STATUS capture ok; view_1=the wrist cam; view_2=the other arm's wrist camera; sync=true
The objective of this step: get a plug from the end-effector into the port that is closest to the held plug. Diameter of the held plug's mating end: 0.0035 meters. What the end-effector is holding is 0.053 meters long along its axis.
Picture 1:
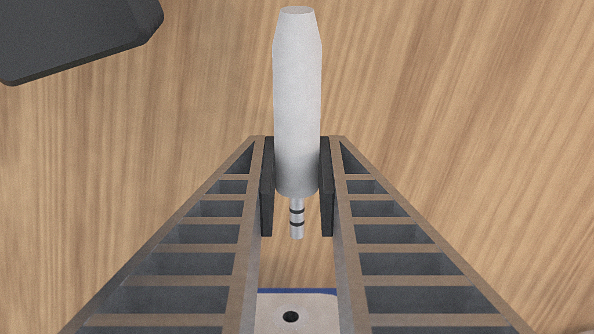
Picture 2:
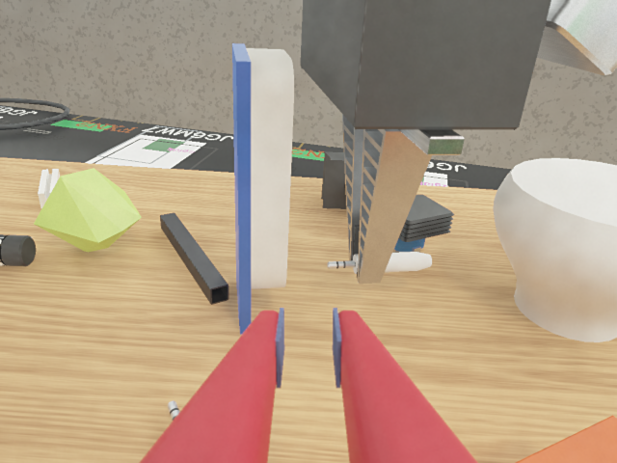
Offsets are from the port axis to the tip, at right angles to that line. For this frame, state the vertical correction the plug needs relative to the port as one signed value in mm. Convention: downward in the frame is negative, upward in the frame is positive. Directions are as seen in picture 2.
+3.5 mm
